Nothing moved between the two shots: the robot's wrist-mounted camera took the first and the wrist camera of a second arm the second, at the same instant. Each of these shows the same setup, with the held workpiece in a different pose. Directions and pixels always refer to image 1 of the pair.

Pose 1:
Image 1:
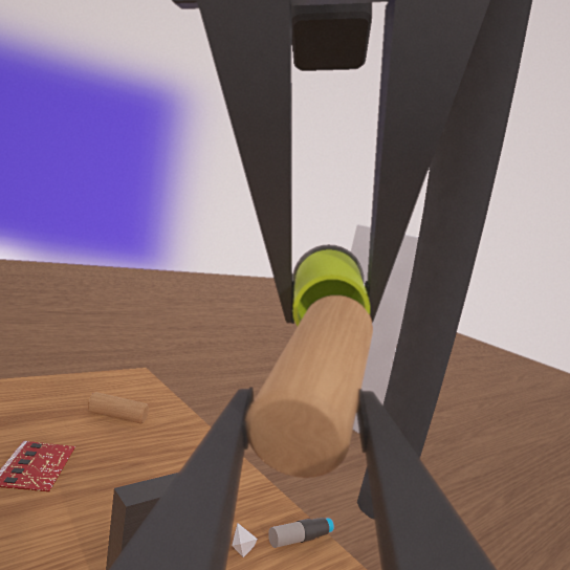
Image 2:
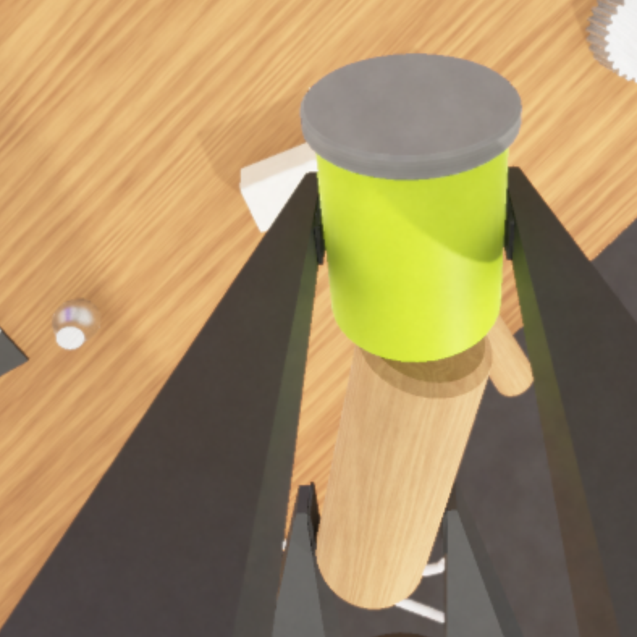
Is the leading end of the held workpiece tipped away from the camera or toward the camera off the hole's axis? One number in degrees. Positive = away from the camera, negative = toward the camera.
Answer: 3
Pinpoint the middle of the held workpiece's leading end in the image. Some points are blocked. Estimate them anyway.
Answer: (337, 327)
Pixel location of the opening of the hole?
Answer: (331, 311)

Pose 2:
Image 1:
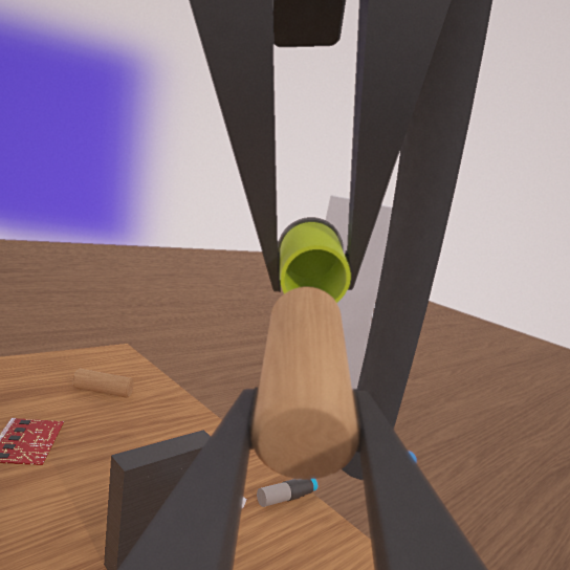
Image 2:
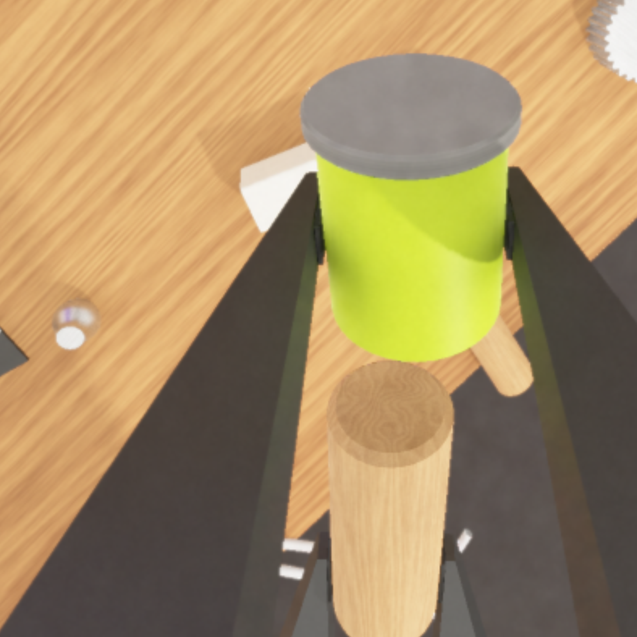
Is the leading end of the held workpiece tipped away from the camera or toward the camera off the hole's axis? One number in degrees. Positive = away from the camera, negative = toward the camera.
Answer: 1
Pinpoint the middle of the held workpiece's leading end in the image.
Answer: (305, 317)
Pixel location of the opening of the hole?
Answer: (315, 279)

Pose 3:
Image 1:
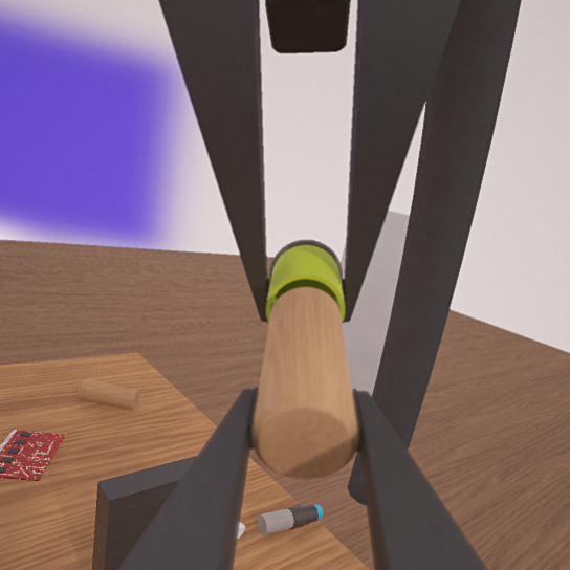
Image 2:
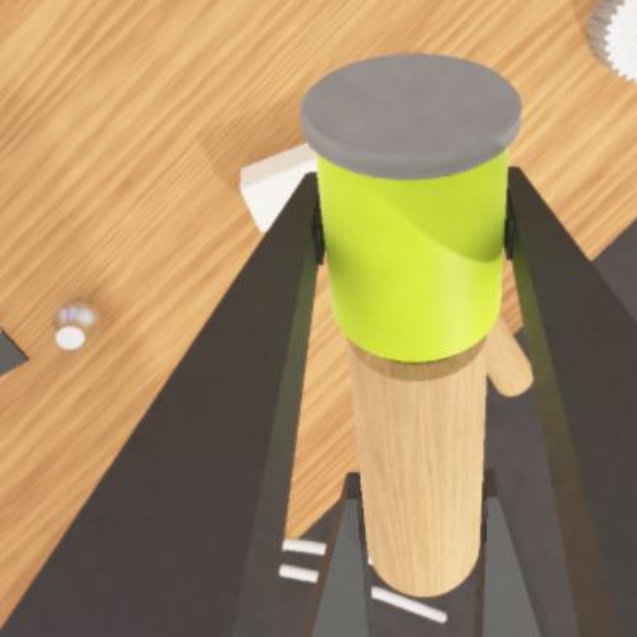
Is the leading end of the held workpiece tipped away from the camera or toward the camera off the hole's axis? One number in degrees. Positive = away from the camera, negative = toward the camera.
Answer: 0
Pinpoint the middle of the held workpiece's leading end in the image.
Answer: (305, 317)
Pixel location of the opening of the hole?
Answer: (305, 311)

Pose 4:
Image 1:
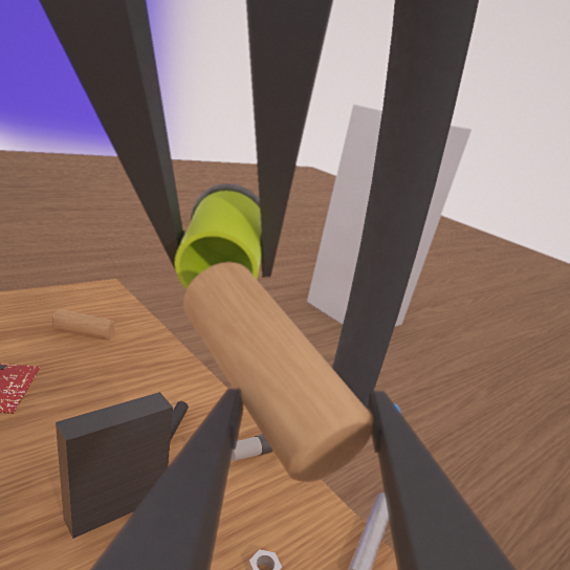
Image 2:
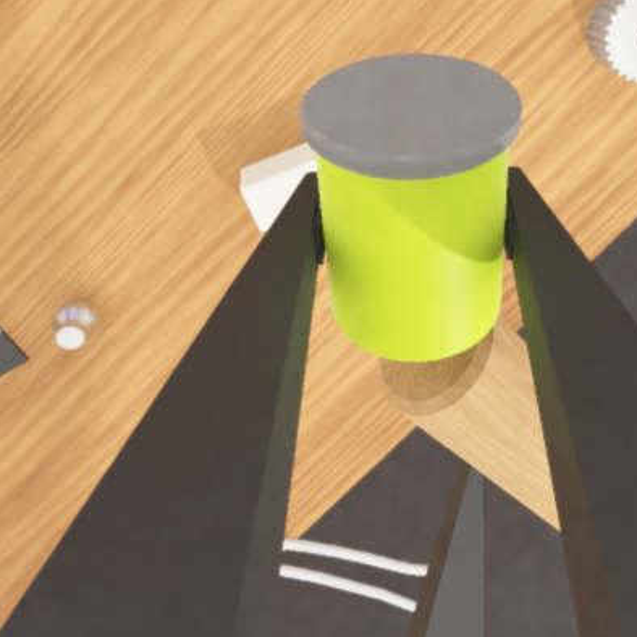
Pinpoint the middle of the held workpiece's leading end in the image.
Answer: (217, 292)
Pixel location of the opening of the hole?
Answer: (216, 269)

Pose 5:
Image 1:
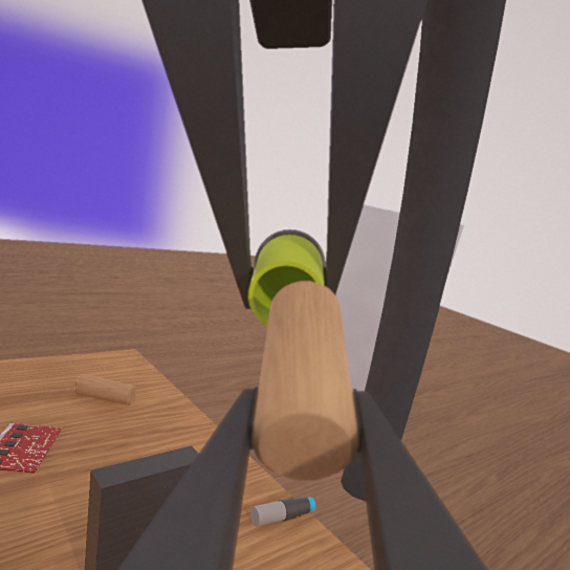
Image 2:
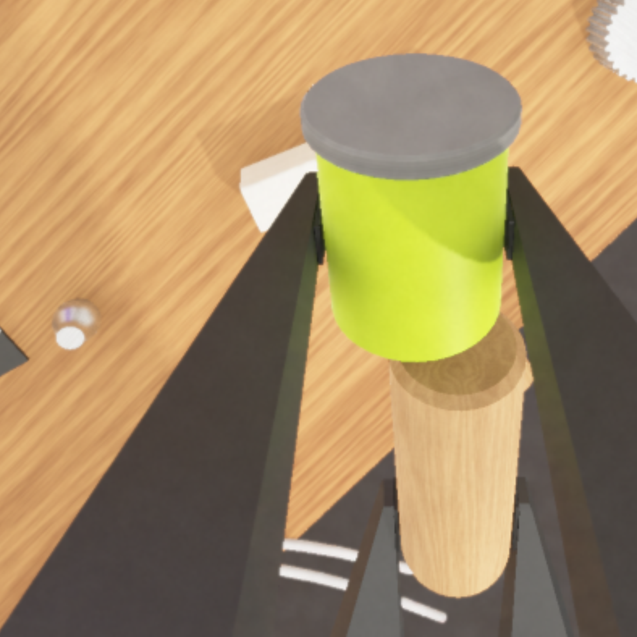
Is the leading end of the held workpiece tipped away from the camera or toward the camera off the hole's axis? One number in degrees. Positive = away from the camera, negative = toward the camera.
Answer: -3
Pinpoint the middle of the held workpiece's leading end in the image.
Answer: (305, 311)
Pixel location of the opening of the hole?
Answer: (286, 298)
